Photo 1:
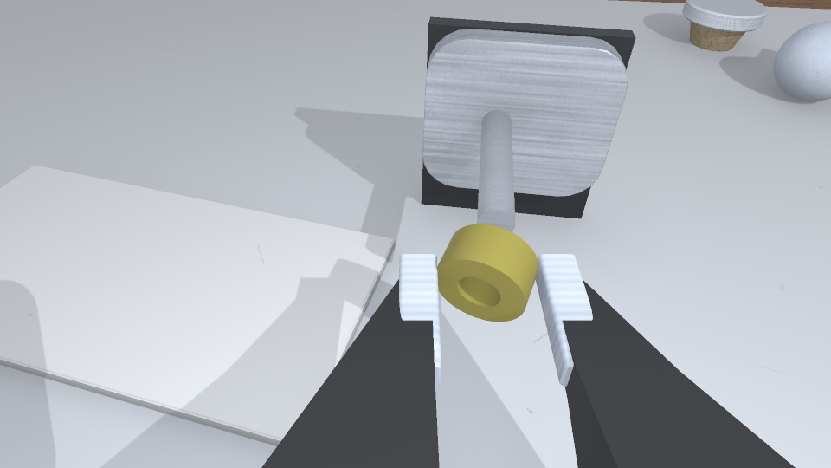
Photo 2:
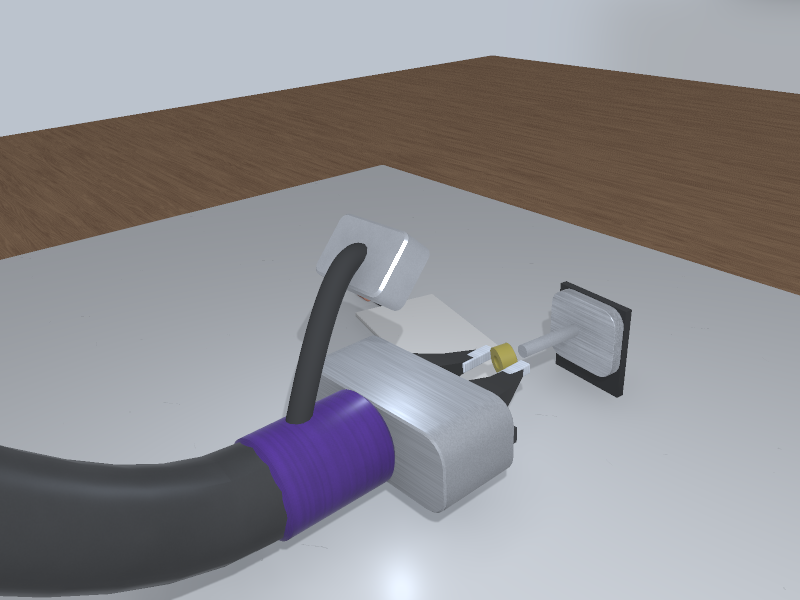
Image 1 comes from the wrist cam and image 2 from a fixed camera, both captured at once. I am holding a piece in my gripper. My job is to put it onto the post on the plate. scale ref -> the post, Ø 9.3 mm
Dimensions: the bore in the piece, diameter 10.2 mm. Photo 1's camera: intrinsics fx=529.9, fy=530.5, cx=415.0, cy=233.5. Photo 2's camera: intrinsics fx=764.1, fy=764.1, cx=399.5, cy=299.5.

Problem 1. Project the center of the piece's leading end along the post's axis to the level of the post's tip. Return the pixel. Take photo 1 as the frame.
[494, 229]

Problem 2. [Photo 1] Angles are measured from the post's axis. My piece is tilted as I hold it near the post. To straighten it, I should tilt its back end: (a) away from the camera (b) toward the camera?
b

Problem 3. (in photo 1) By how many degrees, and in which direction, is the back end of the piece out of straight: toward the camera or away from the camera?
7°, away from the camera

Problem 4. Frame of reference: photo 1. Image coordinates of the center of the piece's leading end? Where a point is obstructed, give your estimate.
[493, 255]

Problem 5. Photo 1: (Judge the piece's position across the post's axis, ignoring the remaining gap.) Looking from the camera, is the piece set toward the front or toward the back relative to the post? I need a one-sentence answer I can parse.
It is set toward the back.

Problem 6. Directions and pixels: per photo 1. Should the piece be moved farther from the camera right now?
No

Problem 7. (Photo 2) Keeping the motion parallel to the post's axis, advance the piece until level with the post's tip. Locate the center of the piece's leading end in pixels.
[522, 353]

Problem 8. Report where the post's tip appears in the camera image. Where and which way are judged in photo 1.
[496, 224]

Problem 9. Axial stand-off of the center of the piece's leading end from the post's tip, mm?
9.6 mm

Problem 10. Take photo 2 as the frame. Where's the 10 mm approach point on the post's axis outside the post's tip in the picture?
[511, 355]

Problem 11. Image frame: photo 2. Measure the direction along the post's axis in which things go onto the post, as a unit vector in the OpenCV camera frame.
[0.82, -0.27, 0.50]

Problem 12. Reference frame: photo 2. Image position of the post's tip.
[522, 351]

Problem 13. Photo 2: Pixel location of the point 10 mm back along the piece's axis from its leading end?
[498, 362]

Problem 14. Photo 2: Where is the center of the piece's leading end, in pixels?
[511, 357]

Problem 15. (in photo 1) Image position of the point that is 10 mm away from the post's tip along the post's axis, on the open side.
[495, 252]

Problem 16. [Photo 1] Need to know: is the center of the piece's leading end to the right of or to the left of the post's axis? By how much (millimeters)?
0.5 mm left

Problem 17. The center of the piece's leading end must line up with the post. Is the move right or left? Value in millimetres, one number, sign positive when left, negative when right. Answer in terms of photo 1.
-0.5

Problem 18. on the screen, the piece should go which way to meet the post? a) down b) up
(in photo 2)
b

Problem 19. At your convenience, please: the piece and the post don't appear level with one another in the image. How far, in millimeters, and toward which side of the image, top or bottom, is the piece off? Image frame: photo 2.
Toward the bottom, 1.0 mm

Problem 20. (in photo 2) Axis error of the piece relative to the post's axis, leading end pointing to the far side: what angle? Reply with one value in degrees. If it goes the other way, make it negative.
-18

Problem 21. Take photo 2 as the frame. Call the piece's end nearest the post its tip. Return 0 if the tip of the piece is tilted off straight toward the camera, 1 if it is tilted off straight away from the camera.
0
